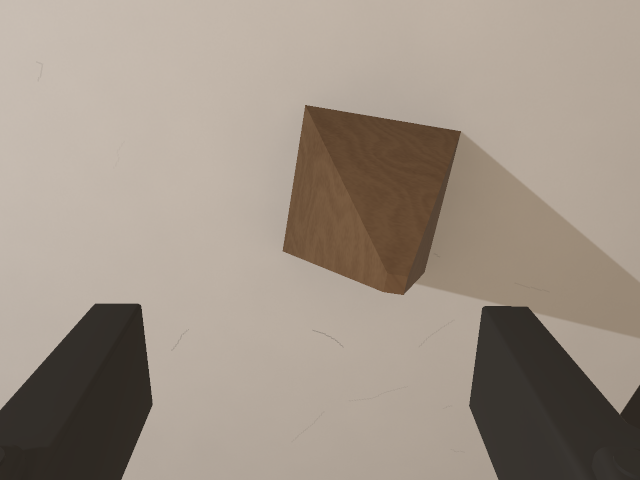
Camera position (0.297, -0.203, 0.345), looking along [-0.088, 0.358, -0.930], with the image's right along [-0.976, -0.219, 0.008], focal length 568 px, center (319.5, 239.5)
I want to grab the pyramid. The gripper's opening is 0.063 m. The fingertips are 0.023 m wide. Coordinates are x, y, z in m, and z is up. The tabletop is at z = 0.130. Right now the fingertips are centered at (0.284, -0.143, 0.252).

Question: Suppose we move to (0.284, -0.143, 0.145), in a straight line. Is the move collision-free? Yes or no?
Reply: No
